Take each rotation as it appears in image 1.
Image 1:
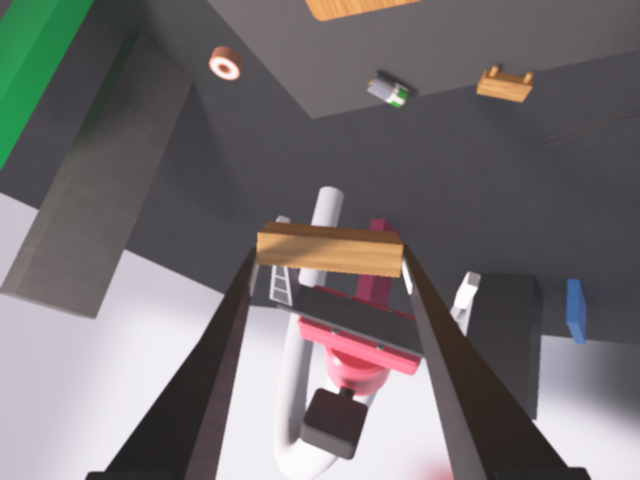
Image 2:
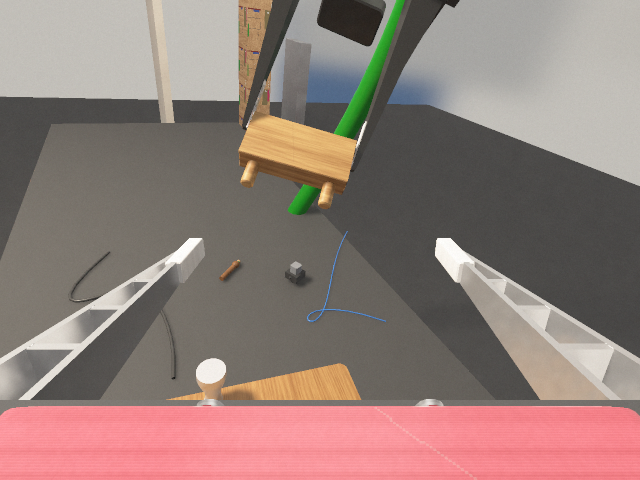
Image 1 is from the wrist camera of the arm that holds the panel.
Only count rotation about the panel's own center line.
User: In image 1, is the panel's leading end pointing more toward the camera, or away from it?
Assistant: away
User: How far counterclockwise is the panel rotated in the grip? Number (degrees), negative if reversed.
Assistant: -6
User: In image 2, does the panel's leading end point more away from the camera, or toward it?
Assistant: toward
